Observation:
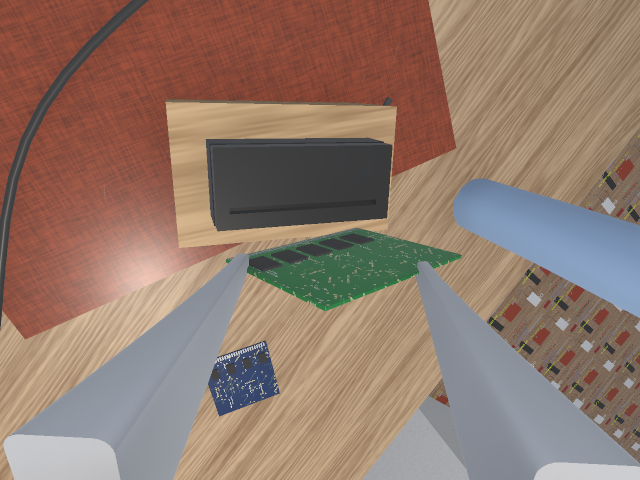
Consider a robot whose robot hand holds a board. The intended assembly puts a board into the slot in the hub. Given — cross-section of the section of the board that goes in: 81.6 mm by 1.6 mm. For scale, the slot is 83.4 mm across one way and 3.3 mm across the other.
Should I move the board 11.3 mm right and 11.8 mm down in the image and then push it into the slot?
No. That move goes the wrong way. Tilt the board's rear end 22° left and 3° down in the image, pivoting on its leading end. Move the board 11.3 mm right and 11.8 mm up in the image. Then slide it straight in.
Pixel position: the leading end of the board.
(299, 242)
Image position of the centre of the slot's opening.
(307, 206)
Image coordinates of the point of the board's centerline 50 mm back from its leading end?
(373, 268)
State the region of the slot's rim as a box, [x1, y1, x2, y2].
[230, 199, 375, 214]
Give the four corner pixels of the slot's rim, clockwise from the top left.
(230, 208), (375, 199), (375, 205), (230, 214)
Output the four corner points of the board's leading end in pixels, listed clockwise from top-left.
(229, 257), (354, 228), (354, 230), (229, 261)
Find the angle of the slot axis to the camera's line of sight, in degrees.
22°
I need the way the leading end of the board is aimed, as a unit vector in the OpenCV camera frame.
[-0.66, -0.20, 0.72]
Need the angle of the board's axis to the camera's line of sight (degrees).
41°
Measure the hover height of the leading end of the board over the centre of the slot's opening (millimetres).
23.1 mm
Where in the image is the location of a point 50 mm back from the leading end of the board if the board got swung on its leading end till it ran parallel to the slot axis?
(333, 283)
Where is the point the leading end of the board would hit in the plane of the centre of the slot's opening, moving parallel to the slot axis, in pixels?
(287, 229)
